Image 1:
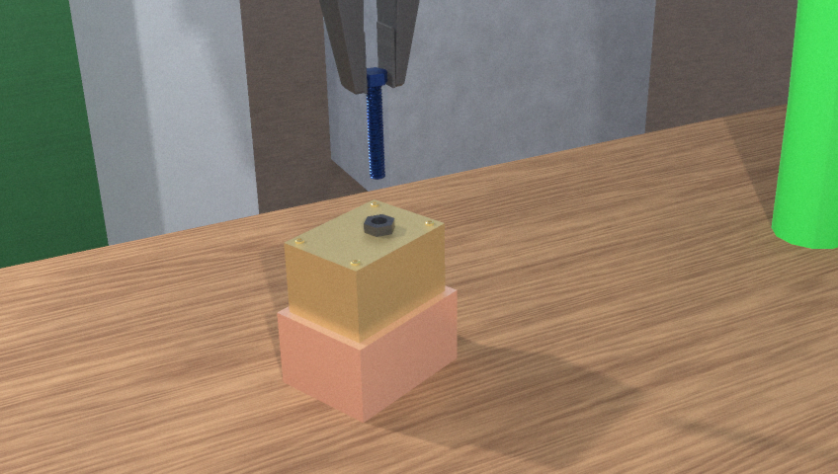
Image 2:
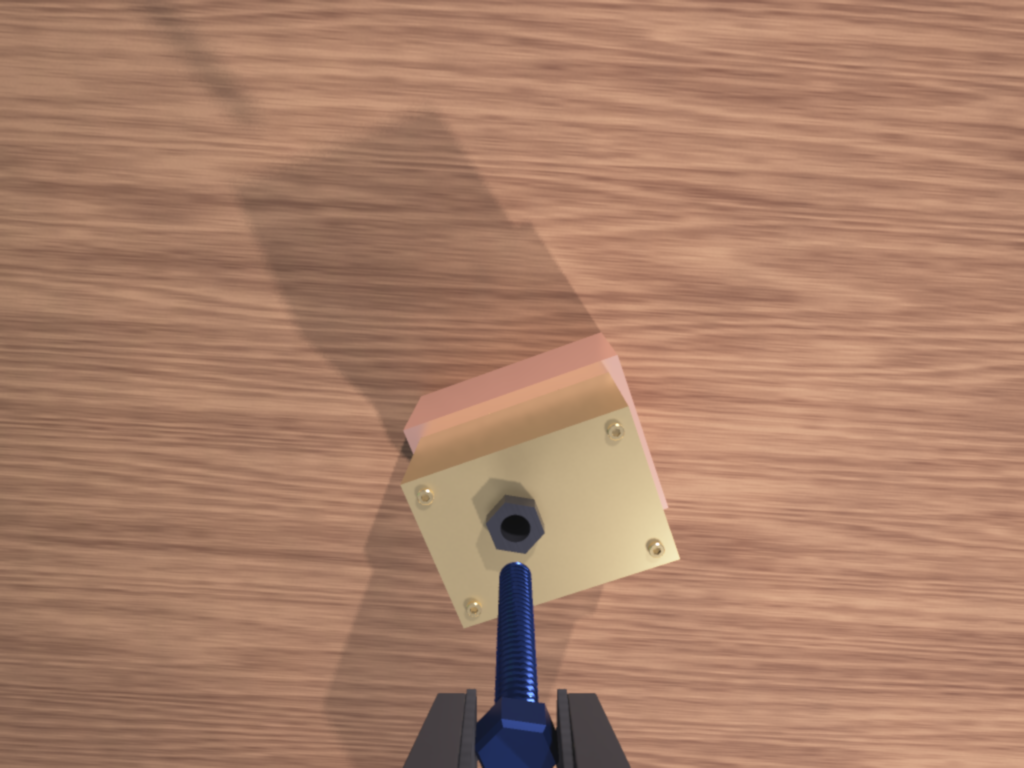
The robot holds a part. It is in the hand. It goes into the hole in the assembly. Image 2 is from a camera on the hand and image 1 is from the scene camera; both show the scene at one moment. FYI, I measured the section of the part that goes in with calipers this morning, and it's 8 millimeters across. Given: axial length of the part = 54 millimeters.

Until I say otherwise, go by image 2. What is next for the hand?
It's lined up and straight, so slide it straight in.
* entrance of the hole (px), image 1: [379, 220]
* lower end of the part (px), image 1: [377, 176]
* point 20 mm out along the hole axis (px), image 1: [378, 184]
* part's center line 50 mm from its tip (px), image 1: [373, 79]
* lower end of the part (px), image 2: [515, 575]
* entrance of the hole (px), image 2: [515, 528]
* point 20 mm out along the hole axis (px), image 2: [515, 566]
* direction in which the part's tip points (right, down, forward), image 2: [-0.01, -0.26, 0.97]
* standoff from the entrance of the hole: 24.2 mm
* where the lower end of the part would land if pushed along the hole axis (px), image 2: [515, 528]
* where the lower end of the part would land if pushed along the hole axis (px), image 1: [379, 220]
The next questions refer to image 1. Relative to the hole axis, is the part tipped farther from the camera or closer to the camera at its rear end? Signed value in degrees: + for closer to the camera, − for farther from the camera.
0.2
